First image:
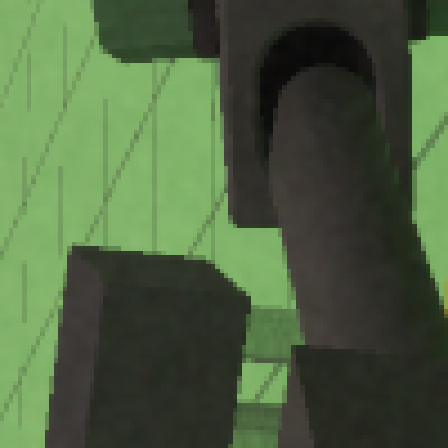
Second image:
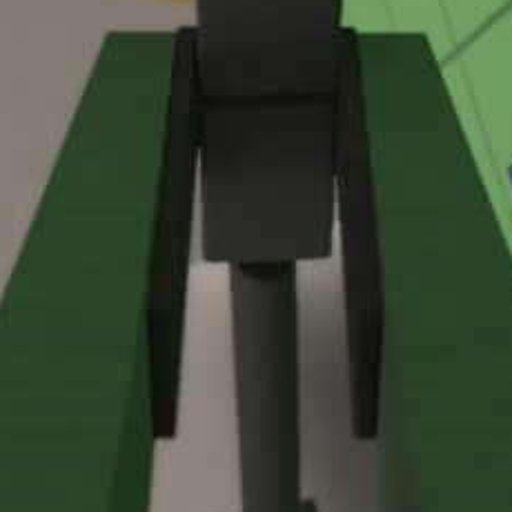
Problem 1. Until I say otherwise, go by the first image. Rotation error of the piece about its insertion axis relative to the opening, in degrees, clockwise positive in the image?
+10
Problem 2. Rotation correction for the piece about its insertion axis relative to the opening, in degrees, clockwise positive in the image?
-10
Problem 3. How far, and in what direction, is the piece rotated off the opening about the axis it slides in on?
10 degrees clockwise
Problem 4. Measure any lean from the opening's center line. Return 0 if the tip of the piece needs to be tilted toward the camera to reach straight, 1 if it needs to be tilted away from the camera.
1
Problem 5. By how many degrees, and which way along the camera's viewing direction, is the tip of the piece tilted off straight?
2° toward the camera
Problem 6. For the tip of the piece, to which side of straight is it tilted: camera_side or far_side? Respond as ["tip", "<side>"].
["tip", "camera_side"]
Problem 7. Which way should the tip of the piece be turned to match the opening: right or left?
Right
